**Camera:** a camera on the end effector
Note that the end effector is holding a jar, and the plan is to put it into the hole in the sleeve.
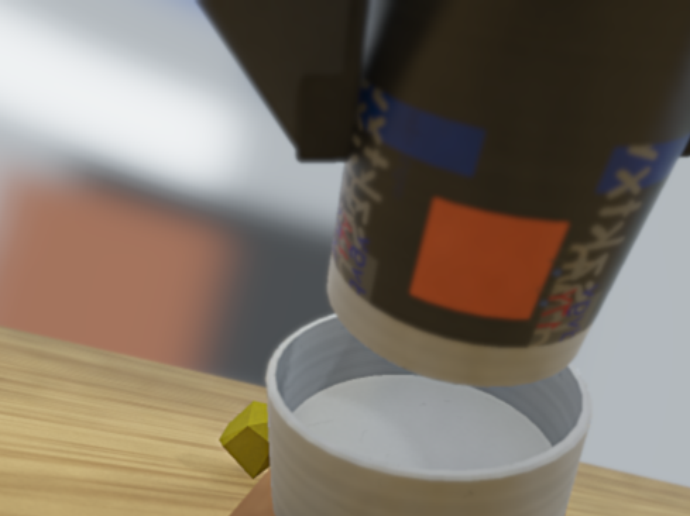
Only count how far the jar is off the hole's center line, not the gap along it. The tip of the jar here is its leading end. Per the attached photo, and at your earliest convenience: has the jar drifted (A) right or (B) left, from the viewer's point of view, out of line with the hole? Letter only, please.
A
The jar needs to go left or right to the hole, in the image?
Left
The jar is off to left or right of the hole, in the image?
Right
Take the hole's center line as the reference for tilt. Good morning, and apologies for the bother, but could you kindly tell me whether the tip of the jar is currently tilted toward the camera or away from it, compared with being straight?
Away
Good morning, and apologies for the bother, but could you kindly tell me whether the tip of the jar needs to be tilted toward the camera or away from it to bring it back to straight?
Toward
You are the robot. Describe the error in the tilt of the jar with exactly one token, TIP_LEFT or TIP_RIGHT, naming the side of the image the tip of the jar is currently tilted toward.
TIP_LEFT
